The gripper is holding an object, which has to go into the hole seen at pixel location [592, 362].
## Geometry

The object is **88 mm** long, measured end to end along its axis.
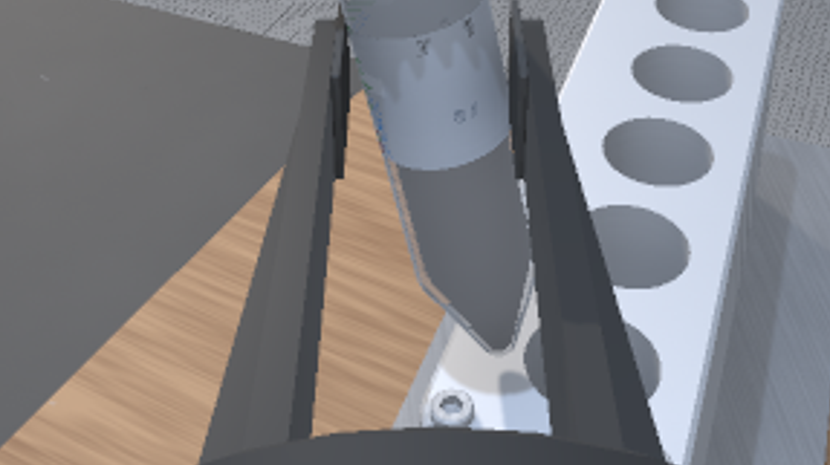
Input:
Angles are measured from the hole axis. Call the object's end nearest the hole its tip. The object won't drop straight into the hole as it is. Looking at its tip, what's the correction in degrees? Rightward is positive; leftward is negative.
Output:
-12°

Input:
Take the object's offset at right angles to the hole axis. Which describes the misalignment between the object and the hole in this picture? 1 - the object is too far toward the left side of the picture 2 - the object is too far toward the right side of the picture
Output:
1
